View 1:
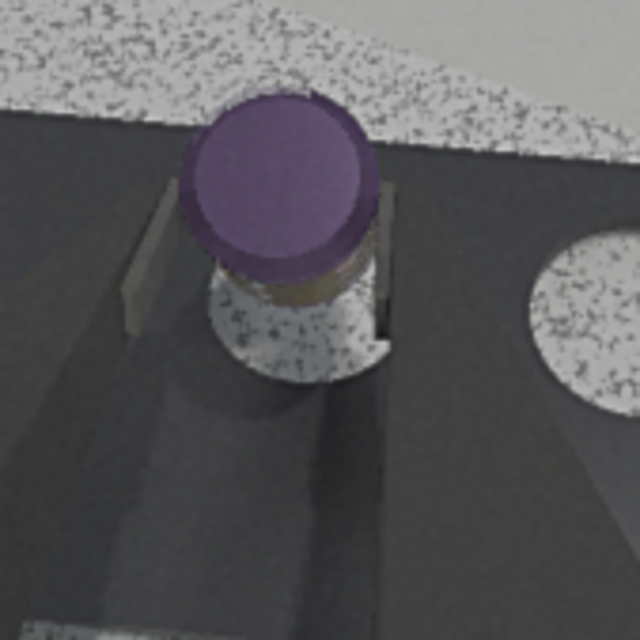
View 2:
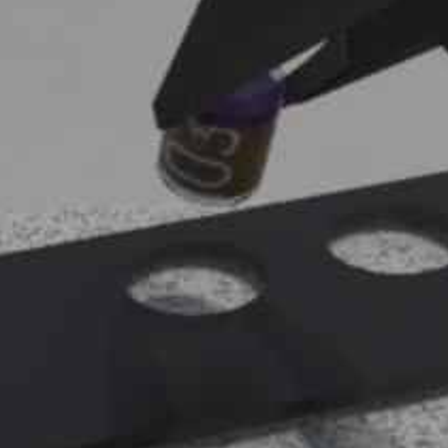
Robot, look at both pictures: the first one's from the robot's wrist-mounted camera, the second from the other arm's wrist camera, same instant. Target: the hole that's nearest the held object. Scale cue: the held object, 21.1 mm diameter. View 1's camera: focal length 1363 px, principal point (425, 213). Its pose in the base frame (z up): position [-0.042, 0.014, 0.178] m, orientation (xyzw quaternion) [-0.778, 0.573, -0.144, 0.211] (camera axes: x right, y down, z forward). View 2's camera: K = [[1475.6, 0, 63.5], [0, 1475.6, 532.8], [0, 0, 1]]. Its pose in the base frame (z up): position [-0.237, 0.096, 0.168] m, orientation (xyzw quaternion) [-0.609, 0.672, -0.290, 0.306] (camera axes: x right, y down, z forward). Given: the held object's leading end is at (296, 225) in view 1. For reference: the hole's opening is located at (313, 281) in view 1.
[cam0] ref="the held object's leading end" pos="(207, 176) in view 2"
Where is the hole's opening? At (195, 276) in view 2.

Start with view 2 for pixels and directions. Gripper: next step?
Swing the held object's top 9 deg left and 15 deg to the far side, pivoting on its bottom. Move the held object 4.4 mm to the far side. Then slide it straight in.
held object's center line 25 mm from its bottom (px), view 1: (278, 179)
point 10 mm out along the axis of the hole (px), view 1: (306, 247)
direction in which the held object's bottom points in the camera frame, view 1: [-0.02, 0.20, 0.98]
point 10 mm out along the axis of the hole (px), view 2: (195, 233)
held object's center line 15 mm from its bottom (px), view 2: (221, 116)
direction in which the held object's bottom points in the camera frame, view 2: [-0.09, 0.55, 0.83]
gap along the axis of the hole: 25.1 mm
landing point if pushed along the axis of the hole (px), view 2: (207, 286)
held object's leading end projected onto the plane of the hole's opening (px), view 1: (315, 313)
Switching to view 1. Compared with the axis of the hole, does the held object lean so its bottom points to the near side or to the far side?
far side
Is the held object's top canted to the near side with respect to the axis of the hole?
yes
